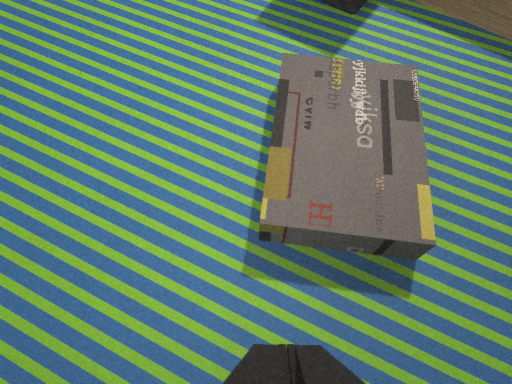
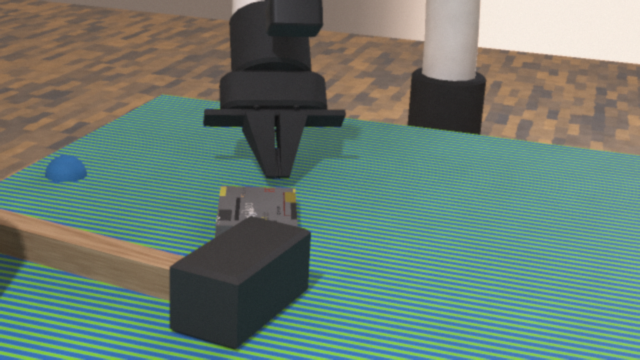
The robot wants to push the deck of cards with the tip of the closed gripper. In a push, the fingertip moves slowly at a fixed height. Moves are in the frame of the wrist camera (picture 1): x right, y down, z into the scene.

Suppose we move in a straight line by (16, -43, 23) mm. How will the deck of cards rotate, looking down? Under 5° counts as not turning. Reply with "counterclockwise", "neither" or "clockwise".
neither
